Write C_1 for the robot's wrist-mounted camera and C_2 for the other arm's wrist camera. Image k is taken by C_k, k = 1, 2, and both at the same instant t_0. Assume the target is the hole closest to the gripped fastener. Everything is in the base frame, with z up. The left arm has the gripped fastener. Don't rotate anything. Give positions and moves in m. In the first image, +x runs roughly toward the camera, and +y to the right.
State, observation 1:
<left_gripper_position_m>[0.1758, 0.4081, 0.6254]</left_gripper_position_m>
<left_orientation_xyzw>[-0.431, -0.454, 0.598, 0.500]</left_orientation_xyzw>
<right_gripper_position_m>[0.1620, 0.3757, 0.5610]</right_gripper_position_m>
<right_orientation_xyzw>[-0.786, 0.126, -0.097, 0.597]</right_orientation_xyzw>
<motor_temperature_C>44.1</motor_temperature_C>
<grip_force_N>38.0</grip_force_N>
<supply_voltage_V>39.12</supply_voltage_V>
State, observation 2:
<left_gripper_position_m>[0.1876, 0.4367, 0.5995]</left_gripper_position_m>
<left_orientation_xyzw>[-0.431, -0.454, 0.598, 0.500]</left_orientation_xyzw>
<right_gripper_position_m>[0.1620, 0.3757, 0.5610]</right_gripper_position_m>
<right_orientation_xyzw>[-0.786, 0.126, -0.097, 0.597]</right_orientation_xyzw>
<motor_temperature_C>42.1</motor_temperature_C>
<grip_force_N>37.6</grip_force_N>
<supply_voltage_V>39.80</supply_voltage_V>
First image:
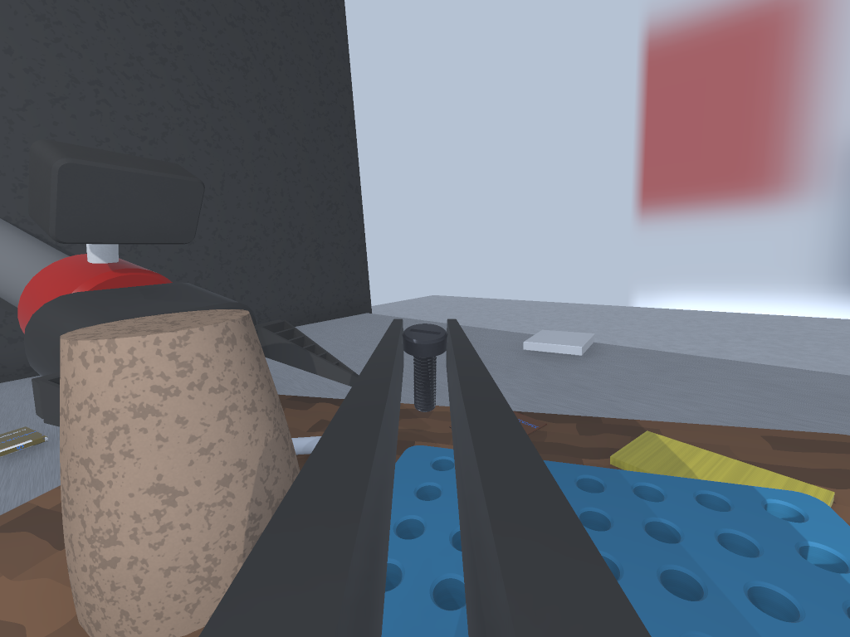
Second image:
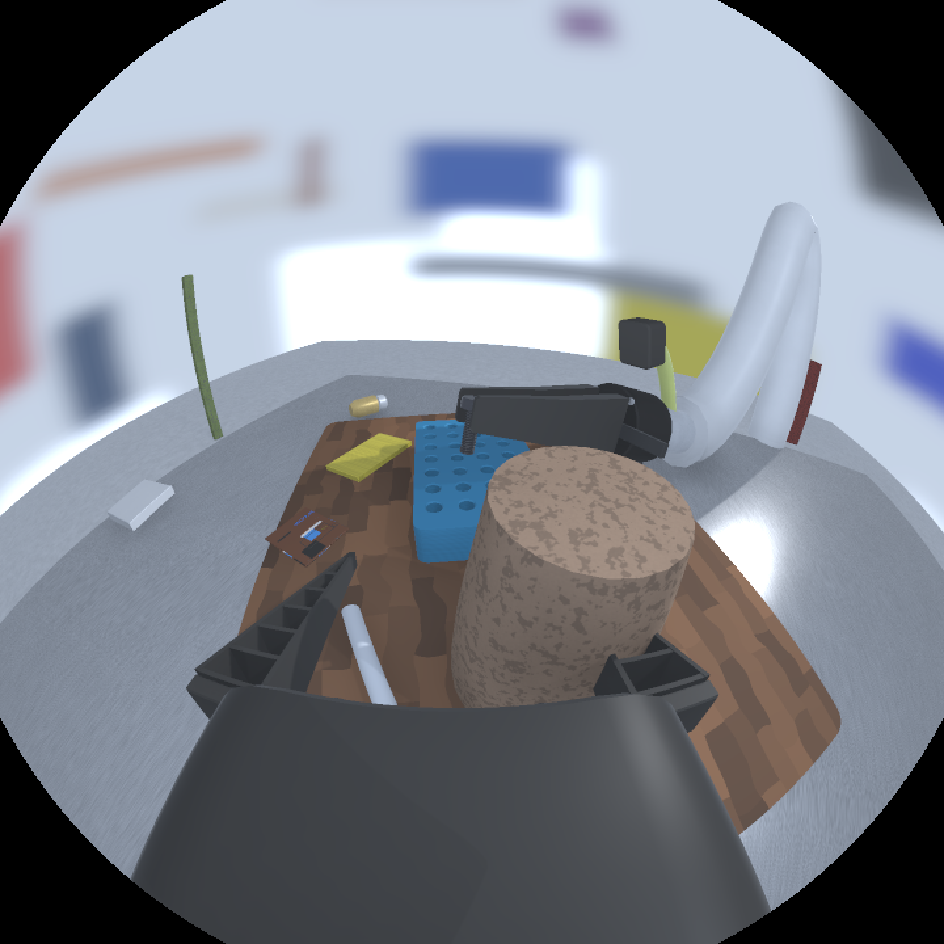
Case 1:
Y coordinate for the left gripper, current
0.4367
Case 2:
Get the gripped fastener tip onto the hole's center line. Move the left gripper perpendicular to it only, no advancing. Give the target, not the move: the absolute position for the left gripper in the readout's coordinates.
[0.1877, 0.4360, 0.5995]
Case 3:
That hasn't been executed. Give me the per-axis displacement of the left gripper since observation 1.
[0.0118, 0.0286, -0.0259]
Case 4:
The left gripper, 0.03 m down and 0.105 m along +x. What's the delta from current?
[0.1050, 0.0000, -0.0300]
